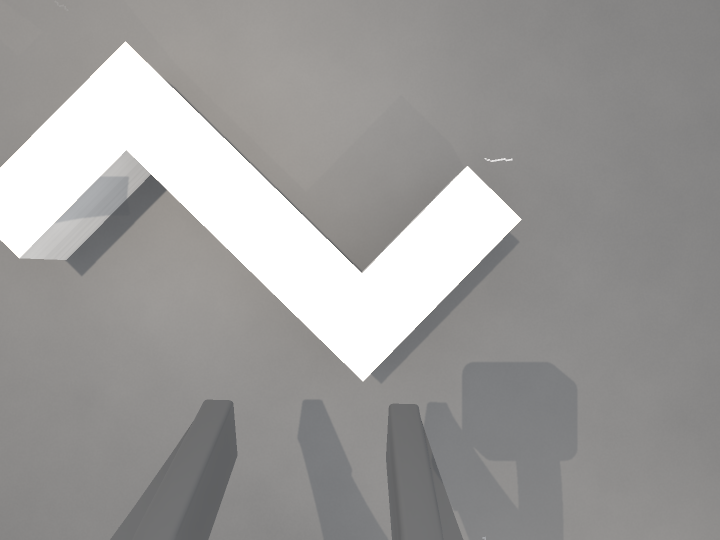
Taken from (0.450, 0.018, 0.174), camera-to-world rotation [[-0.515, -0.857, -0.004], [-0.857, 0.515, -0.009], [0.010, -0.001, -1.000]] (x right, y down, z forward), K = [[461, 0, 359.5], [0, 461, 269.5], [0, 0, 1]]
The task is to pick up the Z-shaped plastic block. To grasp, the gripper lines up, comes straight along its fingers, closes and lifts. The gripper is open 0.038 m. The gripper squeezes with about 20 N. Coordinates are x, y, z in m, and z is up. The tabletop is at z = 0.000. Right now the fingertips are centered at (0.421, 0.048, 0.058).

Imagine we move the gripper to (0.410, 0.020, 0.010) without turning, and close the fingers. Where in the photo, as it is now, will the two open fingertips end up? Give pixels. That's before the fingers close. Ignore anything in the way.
(353, 367) and (460, 370)

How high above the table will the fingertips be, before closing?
0.010 m

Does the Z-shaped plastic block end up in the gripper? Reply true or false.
false
